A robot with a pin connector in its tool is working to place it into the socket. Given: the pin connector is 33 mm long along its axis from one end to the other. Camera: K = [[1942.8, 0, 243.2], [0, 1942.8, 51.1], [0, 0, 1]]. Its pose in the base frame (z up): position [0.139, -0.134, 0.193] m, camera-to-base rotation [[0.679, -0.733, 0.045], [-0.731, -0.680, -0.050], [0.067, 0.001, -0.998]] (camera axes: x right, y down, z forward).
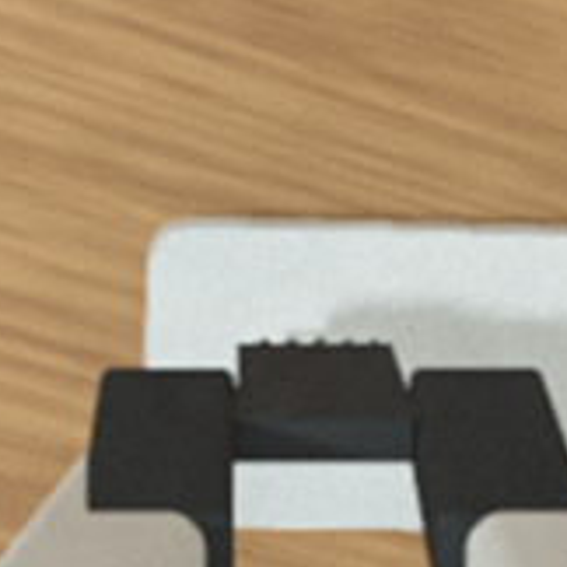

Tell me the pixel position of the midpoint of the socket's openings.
[320, 343]
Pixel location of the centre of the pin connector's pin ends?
[310, 344]
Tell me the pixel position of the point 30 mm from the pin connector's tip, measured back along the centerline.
[324, 429]
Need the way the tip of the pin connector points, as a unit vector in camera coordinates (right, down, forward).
[0.00, -0.07, 1.00]
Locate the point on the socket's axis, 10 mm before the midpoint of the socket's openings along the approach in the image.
[331, 360]
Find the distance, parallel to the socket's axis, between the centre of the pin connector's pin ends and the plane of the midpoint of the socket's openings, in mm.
Hard to tell from nearly end-on: about 3 to 22 mm. A side view would settle it.
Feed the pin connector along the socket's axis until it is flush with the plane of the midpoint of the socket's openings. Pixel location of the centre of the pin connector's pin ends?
[305, 336]
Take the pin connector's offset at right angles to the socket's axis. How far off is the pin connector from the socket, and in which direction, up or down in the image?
1 mm up
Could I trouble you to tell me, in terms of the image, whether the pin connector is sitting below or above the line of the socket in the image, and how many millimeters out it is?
Above, 1 mm
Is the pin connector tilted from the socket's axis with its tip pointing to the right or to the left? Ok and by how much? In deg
right, 4°
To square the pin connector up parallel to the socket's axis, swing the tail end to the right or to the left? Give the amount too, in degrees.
right, 4°
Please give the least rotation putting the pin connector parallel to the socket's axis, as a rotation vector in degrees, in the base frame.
[0, 5, 0]
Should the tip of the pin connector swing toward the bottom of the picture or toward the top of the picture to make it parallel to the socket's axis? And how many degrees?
down, 4°
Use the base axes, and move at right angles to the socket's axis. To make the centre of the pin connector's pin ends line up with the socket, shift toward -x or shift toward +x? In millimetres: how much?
0 mm
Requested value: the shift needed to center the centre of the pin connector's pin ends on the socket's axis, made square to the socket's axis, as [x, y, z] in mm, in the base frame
[0.4, -1.5, 0.0]
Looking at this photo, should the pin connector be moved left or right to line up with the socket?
It should be moved right.
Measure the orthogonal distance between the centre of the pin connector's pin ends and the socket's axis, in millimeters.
2 mm
